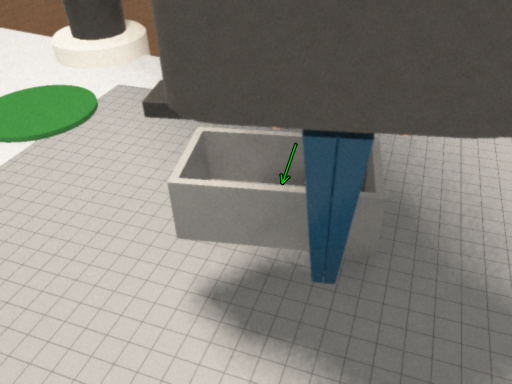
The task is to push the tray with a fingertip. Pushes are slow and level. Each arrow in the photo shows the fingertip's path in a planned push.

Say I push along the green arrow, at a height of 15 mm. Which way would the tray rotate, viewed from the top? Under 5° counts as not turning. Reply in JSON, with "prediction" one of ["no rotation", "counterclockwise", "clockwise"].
{"prediction": "no rotation"}
